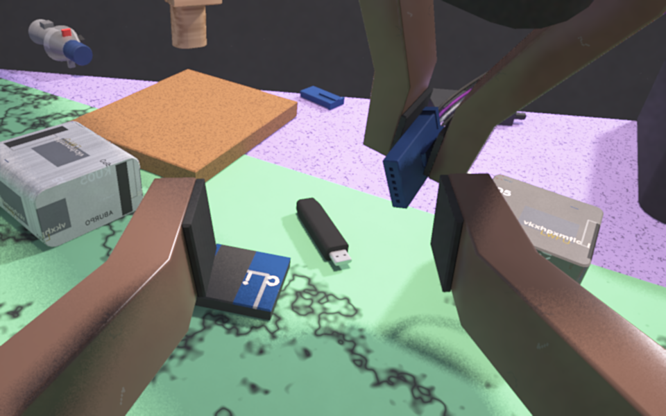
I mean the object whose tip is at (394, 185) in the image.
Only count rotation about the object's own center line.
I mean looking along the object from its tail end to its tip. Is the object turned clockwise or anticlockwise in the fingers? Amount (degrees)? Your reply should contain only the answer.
Clockwise, 26 degrees
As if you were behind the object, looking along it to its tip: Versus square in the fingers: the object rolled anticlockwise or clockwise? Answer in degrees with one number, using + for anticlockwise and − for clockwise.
-26
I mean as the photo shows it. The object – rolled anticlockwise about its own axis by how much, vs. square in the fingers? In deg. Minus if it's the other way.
26
